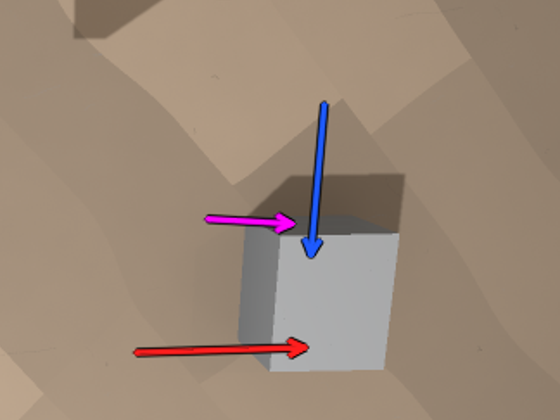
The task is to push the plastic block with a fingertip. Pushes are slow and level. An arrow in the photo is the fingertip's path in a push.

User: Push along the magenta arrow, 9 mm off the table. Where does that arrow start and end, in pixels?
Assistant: From (208, 219) to (291, 223)

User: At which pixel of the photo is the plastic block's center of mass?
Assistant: (312, 290)

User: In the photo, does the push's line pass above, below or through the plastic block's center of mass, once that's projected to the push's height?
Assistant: Above it

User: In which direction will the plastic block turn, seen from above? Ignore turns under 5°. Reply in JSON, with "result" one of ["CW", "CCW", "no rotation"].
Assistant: {"result": "CW"}
